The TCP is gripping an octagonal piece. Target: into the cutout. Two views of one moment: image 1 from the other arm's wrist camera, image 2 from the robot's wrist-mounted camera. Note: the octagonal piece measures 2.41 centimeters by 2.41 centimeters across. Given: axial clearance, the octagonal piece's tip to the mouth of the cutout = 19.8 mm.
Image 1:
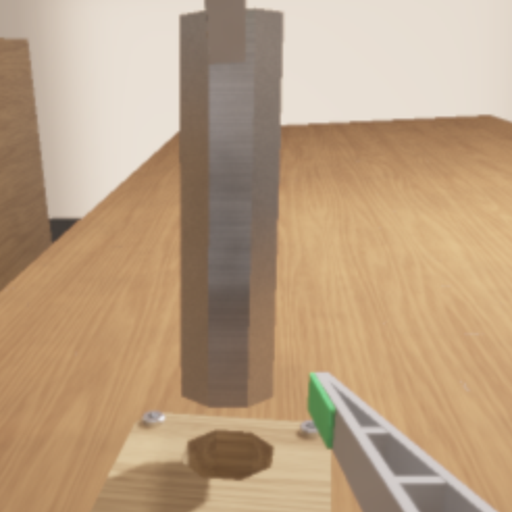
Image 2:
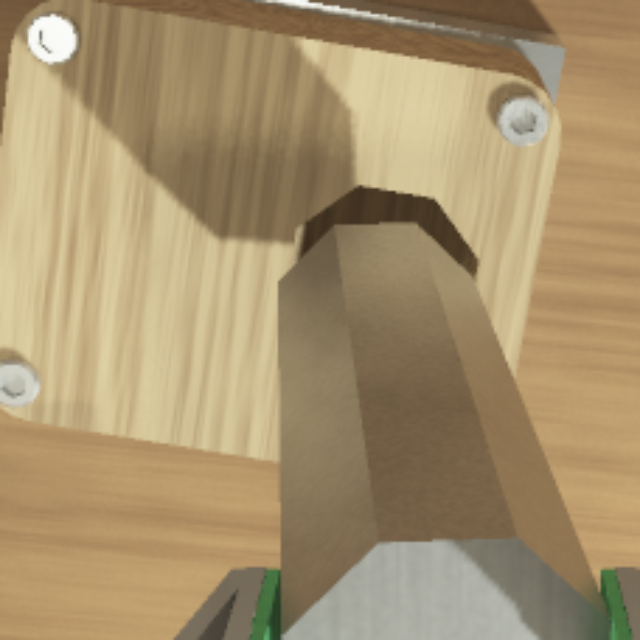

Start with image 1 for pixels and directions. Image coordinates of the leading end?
[226, 389]
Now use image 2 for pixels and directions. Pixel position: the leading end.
[376, 318]
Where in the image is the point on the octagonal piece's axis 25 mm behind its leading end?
[388, 383]
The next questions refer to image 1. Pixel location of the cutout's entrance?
[227, 453]
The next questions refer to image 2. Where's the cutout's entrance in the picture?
[381, 281]
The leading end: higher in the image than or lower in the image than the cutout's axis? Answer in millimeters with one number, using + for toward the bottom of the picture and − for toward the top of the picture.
0.1
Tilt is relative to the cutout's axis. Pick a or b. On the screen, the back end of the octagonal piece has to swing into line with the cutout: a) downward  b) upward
b
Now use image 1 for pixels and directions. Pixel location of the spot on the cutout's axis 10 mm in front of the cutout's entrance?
[226, 421]
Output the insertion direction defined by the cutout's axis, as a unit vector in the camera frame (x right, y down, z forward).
[0.07, 0.94, 0.33]
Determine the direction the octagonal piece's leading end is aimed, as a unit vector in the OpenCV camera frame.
[0.02, 0.97, 0.24]
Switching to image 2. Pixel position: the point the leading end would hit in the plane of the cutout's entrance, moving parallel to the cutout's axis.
[381, 282]
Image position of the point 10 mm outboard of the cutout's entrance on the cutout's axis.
[379, 299]
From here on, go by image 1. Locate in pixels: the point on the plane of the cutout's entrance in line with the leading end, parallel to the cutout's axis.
[228, 453]
